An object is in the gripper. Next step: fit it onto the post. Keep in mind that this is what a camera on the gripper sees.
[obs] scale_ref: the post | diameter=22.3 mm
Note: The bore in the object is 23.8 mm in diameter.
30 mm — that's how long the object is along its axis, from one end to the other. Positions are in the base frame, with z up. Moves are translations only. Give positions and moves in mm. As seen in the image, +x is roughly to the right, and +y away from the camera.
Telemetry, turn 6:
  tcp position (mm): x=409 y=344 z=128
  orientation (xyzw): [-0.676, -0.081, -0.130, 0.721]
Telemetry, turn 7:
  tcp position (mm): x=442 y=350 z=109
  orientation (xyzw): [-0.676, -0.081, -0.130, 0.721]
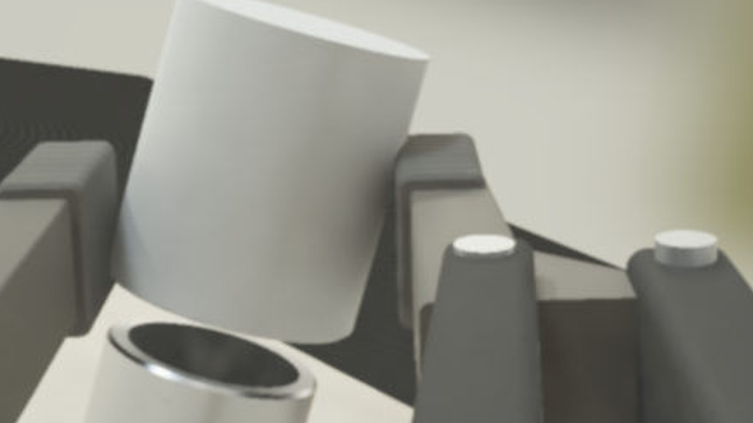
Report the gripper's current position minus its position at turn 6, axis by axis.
x=33 y=6 z=-19
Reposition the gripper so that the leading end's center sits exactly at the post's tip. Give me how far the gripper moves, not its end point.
x=0 y=-2 z=-6
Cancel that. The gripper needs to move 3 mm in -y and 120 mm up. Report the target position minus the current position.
x=0 y=-3 z=120
